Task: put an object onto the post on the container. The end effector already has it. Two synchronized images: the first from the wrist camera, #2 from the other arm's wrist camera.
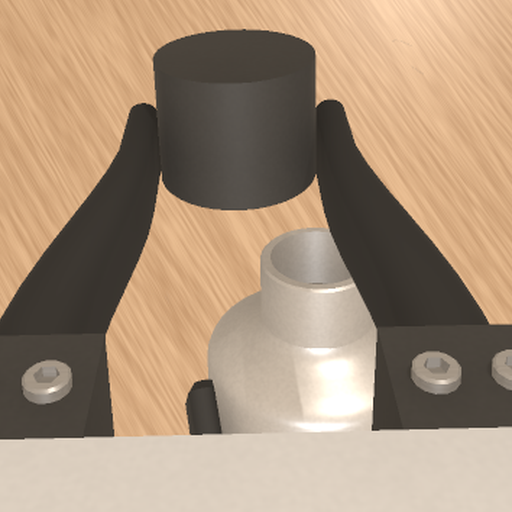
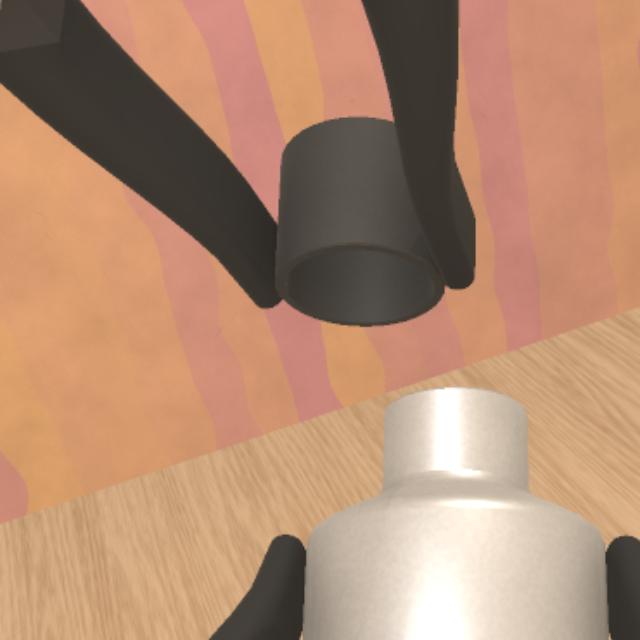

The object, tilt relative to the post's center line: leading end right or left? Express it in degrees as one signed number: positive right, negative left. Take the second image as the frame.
0

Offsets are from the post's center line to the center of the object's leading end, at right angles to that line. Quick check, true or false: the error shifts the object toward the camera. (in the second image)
True
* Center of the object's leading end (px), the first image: (238, 172)
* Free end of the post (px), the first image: (317, 256)
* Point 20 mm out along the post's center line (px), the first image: (318, 166)
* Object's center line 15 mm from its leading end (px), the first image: (235, 97)
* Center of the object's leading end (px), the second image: (360, 288)
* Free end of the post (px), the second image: (455, 413)
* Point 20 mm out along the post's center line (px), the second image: (455, 302)
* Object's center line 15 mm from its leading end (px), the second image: (362, 210)
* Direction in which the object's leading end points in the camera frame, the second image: [0.00, 0.96, -0.29]
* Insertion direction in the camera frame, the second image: [-0.01, 0.96, -0.29]
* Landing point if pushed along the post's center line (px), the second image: (356, 410)
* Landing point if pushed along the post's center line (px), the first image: (241, 272)
